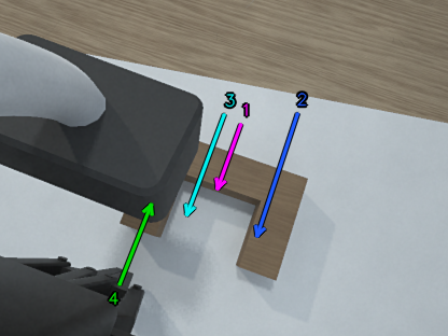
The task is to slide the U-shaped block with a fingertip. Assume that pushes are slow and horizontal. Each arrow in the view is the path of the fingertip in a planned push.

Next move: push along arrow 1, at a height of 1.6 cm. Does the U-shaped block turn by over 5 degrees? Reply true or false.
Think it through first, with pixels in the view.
The push goes from [240, 124] to [217, 188].
In the view, it goes mostly down.
The center of mass is at [217, 194].
The push's line passes through the center of mass.
Pushing down, through the center of mass, slides it with almost no turn.
Answer: false
